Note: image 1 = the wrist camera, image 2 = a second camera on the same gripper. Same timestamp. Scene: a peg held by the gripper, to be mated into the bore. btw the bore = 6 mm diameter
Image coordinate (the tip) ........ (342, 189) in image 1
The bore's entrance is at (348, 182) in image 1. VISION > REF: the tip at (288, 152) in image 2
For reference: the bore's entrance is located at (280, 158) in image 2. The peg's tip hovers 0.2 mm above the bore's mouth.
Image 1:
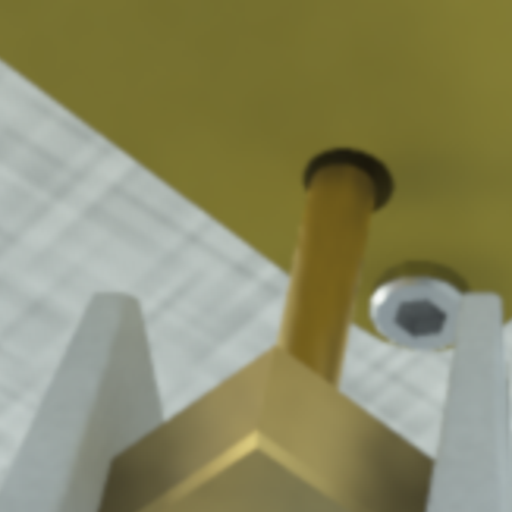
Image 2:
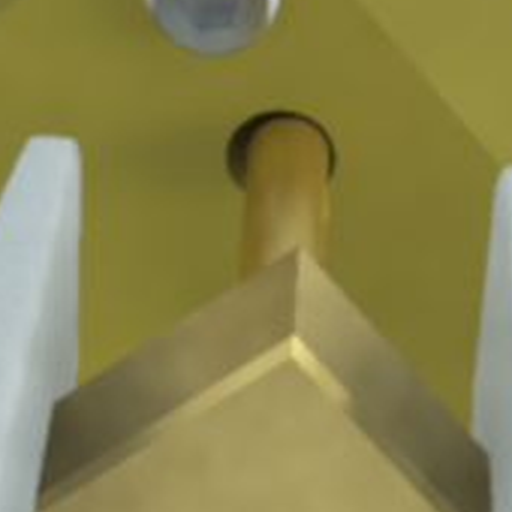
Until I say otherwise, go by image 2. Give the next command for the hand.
It's lined up and straight, so slide it straight in.
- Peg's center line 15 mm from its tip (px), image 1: (311, 345)
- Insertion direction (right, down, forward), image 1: [-0.02, -0.66, 0.75]
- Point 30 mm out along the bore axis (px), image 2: (256, 502)
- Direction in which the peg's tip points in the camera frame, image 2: [0.05, -0.48, 0.88]
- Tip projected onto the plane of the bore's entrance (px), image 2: (288, 151)
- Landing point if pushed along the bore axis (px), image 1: (343, 187)
